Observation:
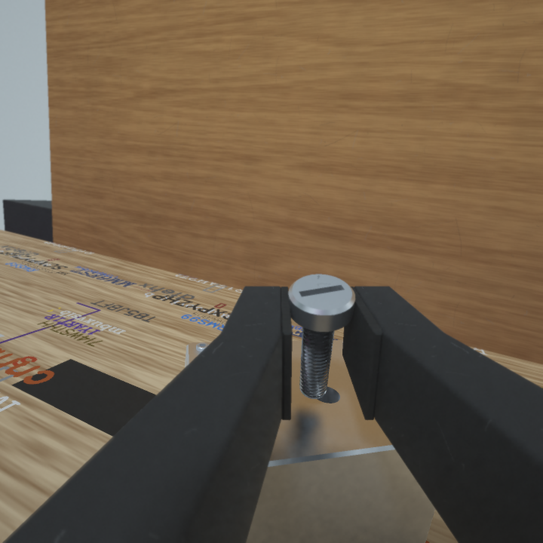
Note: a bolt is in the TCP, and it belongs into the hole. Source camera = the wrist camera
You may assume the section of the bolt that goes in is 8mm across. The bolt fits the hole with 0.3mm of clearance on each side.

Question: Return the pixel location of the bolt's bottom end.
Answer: (313, 387)
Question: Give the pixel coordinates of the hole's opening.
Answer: (325, 394)
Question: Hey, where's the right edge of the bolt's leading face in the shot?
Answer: (326, 390)
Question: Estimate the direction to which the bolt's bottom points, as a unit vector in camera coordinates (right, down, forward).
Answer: [0.00, 0.84, 0.54]
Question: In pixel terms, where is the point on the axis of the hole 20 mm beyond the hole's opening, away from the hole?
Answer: (336, 332)
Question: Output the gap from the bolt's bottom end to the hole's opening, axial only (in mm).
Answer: 4.4 mm
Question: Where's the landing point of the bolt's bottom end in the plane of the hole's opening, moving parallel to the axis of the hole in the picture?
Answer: (310, 401)
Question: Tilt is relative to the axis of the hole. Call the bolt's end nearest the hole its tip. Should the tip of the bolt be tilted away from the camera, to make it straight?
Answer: No
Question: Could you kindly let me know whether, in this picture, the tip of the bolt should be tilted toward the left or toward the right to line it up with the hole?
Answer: The tip should be tilted toward the left.
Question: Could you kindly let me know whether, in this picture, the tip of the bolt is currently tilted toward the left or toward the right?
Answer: The tip is tilted toward the right.
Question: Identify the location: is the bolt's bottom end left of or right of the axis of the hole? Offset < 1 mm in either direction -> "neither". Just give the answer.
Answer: left
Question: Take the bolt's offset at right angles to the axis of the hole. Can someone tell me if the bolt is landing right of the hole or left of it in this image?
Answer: It's landing left of it.
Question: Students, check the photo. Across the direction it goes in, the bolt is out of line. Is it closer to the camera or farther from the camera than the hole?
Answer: Closer
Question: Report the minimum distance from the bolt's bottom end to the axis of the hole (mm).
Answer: 6.5 mm
